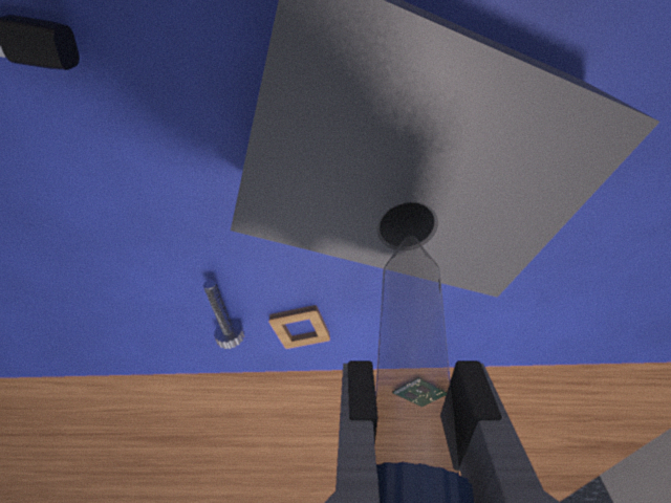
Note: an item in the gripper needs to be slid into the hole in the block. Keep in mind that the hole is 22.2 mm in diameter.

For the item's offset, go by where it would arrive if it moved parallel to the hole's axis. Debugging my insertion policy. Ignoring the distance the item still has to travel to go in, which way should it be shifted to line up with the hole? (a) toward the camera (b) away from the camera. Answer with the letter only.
a
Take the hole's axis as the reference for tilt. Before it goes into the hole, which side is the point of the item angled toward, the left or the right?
It's angled toward the right.
